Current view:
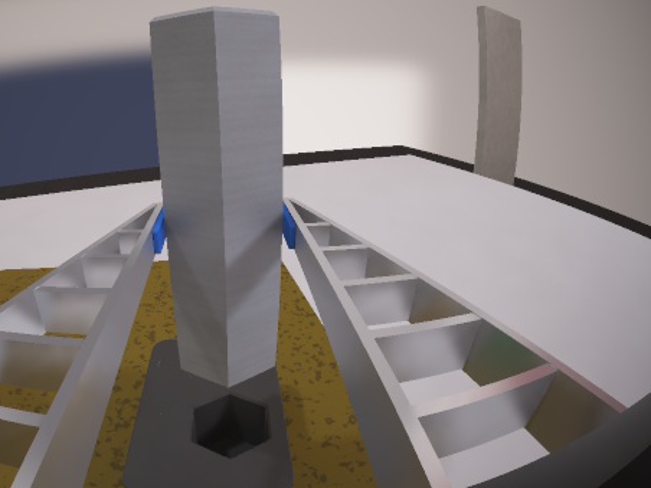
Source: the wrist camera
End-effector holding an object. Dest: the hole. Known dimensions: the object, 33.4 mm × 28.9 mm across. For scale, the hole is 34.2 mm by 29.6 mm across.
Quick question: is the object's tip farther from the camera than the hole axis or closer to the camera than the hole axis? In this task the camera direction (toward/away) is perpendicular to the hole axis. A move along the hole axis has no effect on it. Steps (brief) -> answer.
Tip at (227, 353), hole at (229, 422)
Gap along the axis ≈ 39.5 mm
Pushed straight in, it lands at (228, 426)
Its miss has a component of 3.4 px closer to the camera
Scale that way ≈ 1.91 px/mm
Offset = 3.4 / 1.91 = 1.8 mm
Answer: closer
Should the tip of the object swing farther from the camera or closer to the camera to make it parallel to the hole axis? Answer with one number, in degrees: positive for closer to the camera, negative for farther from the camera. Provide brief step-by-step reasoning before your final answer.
Tip at (227, 353)
50 mm back along its center line: (223, 209)
If it were straight, that would be at (223, 208)
The difference has a component of 0.9 px closer to the camera
At about 1.22 px/mm, that's 0.9 / 1.22 = 0.7 mm
Its top leans asin(0.7 / 50) = 1° that way, so its tip points farther from the camera
Answer: 1
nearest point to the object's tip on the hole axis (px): (228, 349)
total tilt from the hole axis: 1°
